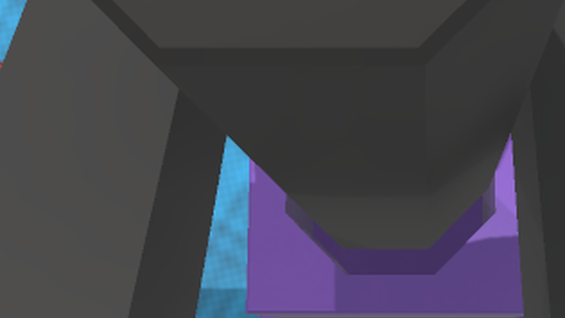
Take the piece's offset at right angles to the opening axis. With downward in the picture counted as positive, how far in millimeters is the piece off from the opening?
-1.0 mm
